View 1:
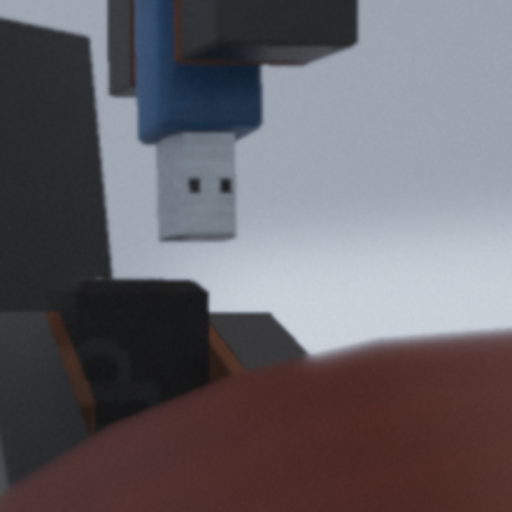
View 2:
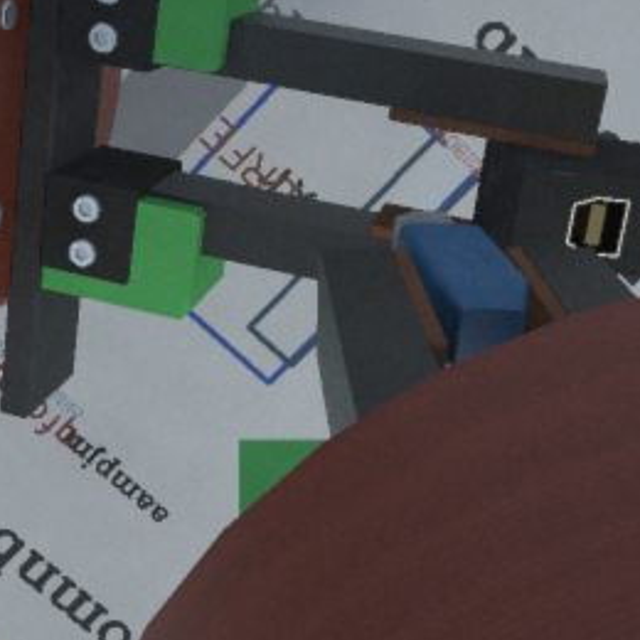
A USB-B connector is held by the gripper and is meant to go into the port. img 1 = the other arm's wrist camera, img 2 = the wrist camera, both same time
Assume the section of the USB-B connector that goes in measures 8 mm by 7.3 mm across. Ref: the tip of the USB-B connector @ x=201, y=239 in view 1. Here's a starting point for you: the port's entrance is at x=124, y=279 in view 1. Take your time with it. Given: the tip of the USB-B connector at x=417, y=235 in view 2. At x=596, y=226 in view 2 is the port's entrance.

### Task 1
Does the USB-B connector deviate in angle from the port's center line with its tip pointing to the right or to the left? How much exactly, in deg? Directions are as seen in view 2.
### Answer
left, 4°
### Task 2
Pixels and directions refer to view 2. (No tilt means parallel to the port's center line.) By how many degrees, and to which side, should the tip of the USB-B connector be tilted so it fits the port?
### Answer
4° to the right
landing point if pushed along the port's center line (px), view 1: x=201, y=281
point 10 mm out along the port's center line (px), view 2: x=617, y=247
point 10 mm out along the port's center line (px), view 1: x=124, y=207
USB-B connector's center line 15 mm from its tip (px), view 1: x=197, y=110
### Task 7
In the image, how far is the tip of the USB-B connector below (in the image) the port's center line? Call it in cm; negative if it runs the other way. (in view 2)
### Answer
-0.03
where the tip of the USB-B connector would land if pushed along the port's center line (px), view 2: x=412, y=225
